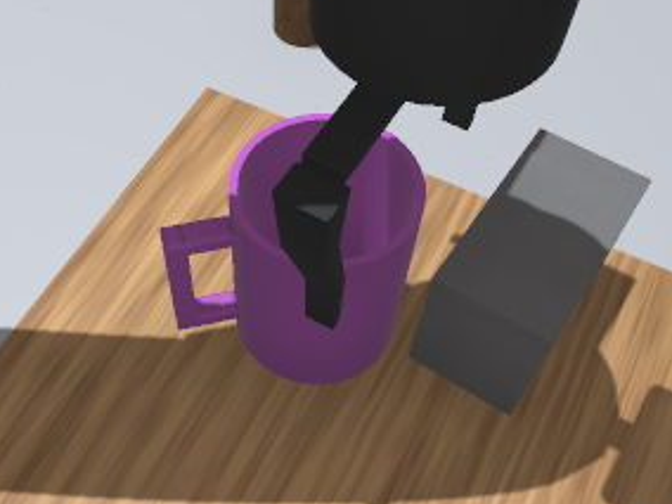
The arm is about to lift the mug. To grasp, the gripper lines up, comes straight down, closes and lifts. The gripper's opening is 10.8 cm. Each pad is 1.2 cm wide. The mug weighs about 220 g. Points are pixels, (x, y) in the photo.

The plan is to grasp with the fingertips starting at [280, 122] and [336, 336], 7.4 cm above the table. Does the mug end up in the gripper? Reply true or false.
true
